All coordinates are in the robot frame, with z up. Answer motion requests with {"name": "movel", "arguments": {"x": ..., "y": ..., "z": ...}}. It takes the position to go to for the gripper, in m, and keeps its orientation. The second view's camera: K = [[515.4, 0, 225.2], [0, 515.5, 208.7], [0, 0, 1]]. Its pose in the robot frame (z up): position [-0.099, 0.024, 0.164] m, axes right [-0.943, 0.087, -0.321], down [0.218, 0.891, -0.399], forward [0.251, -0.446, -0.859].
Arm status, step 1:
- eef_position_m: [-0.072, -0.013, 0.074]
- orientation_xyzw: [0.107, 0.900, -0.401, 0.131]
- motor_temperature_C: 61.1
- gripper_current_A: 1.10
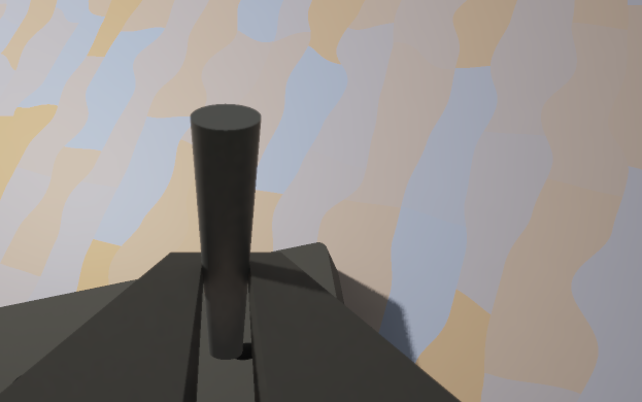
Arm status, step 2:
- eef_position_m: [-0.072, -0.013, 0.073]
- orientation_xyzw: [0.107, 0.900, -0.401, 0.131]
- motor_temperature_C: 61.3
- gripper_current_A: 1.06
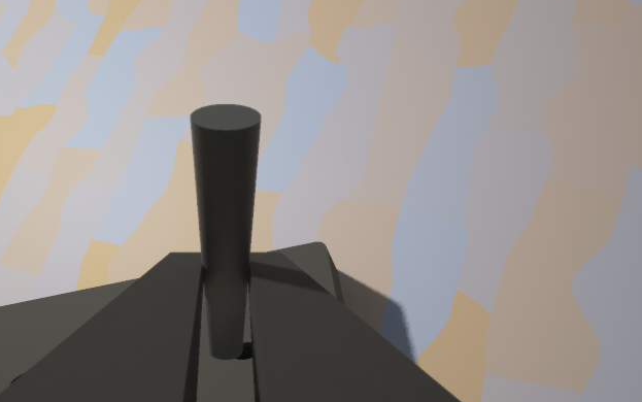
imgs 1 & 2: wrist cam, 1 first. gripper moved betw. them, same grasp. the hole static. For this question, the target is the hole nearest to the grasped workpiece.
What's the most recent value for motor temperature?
61.3 C

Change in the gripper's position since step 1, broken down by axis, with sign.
[0.000, 0.000, -0.001]

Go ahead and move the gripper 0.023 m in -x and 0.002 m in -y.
{"name": "movel", "arguments": {"x": -0.095, "y": -0.015, "z": 0.073}}
